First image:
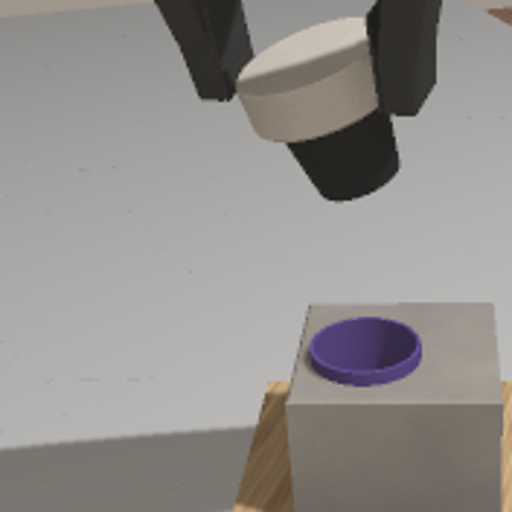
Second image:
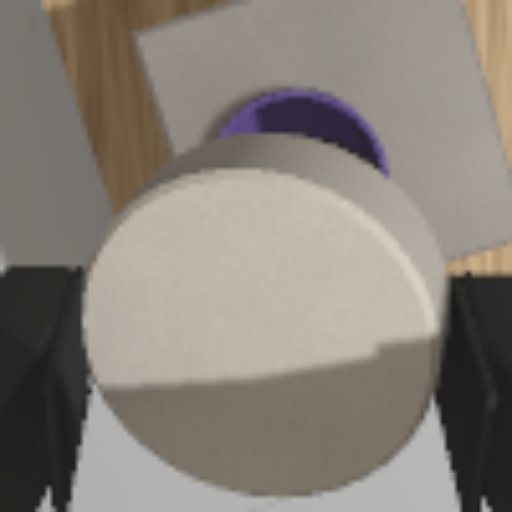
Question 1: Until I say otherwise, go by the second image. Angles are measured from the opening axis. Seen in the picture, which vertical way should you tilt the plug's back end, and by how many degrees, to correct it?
Up, 12.9°
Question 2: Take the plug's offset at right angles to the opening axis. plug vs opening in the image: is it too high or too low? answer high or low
high
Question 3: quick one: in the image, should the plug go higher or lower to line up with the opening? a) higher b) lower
b
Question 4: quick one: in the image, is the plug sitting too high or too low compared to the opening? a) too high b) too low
a
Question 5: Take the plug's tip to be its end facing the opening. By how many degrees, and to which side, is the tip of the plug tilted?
13.9° to the right
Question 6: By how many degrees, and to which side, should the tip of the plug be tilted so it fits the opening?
13.9° to the left
